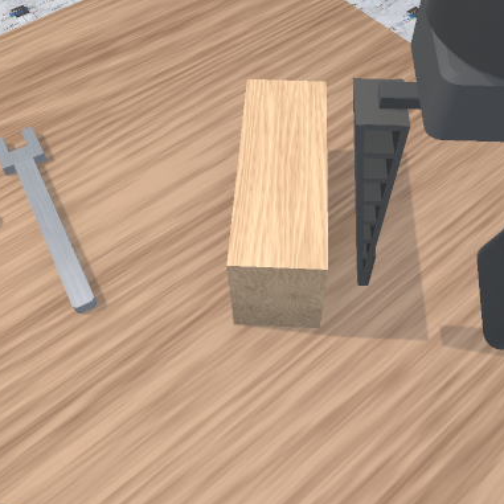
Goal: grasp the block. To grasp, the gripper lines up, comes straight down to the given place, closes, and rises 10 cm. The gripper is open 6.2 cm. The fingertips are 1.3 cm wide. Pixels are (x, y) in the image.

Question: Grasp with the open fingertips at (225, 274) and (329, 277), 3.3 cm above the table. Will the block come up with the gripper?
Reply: Yes
